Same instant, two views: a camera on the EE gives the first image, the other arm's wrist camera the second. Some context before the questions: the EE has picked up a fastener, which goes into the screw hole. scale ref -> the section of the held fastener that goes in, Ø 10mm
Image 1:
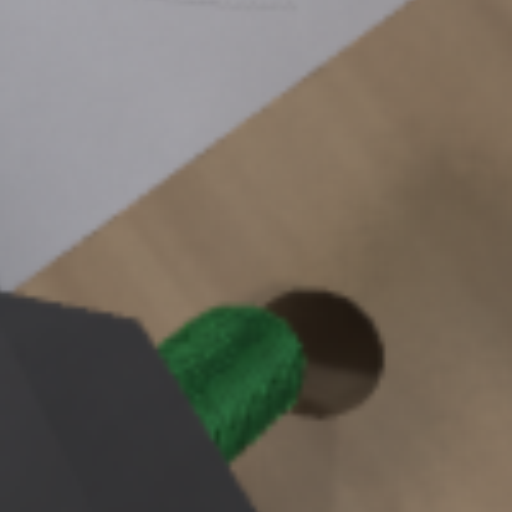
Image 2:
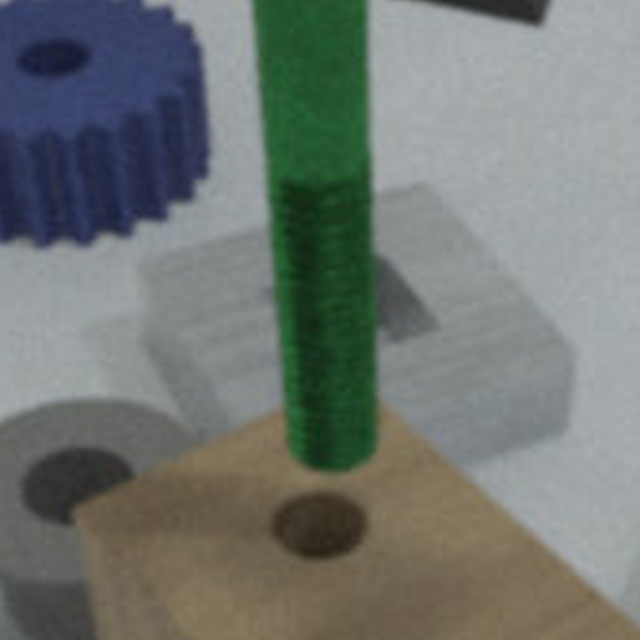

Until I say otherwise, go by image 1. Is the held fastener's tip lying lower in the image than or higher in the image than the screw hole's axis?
higher
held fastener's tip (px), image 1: [240, 363]
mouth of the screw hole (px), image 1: [313, 353]
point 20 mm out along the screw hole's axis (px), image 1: [223, 422]
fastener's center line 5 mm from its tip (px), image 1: [219, 381]
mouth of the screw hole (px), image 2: [320, 525]
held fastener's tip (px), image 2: [333, 443]
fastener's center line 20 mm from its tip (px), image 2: [325, 291]
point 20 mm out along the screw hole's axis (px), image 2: [314, 381]
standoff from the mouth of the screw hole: 10 mm
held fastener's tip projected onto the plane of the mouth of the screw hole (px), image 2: [335, 510]
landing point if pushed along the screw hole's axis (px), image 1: [283, 332]
